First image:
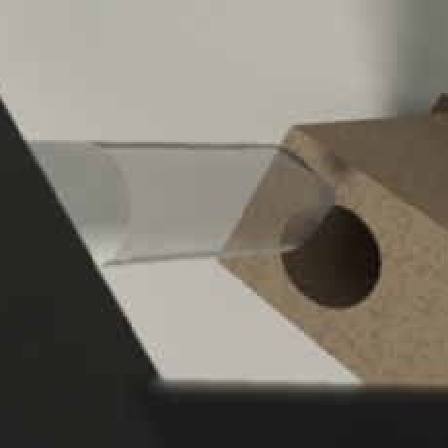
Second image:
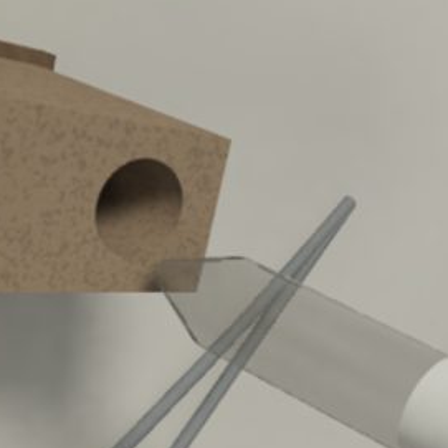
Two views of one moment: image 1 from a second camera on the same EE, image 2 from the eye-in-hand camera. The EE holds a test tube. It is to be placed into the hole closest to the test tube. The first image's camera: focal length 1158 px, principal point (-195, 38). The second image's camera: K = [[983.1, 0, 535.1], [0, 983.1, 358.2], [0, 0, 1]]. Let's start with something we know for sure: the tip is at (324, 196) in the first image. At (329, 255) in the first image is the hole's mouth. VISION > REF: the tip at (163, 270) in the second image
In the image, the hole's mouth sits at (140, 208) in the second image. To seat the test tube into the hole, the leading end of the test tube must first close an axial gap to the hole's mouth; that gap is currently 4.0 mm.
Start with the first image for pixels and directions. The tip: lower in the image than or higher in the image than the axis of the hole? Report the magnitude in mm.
Higher, 9.3 mm
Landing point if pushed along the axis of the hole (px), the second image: (147, 263)
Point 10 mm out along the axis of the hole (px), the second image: (181, 226)
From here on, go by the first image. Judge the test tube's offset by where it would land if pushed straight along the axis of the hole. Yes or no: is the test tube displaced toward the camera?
Yes
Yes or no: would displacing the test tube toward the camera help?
No
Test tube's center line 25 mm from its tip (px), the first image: (229, 199)
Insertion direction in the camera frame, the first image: [0.80, 0.00, 0.60]
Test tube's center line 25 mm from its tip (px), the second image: (271, 326)
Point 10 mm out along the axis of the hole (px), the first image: (295, 262)
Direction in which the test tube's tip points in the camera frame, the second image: [-0.84, -0.39, 0.37]
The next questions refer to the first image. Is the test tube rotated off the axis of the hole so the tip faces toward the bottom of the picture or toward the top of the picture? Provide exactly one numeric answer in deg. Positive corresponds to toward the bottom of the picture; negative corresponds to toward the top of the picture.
4
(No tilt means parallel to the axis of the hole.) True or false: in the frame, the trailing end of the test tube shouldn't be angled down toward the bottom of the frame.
False
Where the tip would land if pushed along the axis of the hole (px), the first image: (337, 194)
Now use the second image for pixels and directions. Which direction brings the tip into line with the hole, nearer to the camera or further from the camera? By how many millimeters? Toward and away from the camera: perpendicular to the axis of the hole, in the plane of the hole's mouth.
Nearer, 6.5 mm
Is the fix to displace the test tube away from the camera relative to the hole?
No
